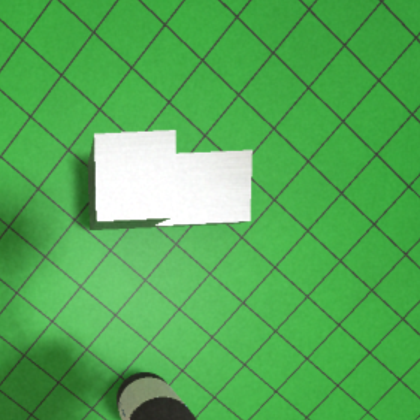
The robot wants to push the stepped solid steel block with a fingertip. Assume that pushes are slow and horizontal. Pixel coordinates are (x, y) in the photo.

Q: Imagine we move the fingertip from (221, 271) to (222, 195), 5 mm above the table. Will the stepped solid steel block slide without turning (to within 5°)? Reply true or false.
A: false

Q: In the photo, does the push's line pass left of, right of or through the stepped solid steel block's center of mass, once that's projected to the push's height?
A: Right of it

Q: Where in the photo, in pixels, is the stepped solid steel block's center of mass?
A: (148, 188)

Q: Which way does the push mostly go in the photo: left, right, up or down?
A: up
